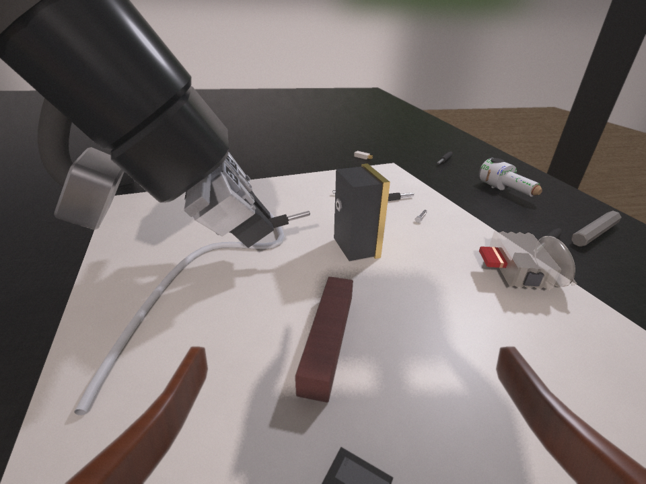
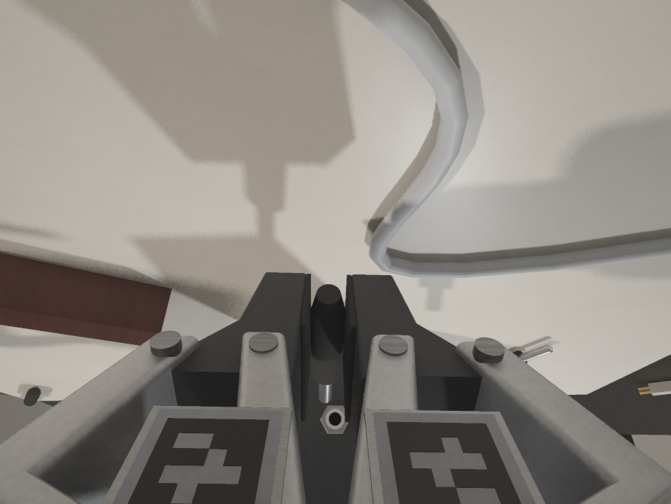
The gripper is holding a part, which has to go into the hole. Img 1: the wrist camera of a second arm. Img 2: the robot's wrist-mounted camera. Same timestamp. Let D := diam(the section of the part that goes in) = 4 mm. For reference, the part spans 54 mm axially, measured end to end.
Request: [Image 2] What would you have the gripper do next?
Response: Swing the part's tail end 4.2 degrees left and 10.5 degrees down in the image, pivoting on its tip. Shift the part 2.2 mm right and 2.3 mm down in the image. Then slide it straight in.
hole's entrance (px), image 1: (337, 205)
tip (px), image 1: (309, 212)
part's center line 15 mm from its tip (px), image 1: (291, 218)
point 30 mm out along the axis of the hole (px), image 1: (301, 210)
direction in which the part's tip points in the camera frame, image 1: [0.95, -0.27, 0.13]
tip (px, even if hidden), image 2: (324, 397)
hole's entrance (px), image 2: (335, 418)
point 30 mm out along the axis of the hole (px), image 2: (330, 401)
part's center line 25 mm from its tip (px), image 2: (326, 359)
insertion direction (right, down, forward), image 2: [0.04, 0.54, 0.84]
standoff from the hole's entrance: 24.0 mm
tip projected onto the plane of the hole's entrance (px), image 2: (329, 412)
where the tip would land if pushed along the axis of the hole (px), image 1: (338, 208)
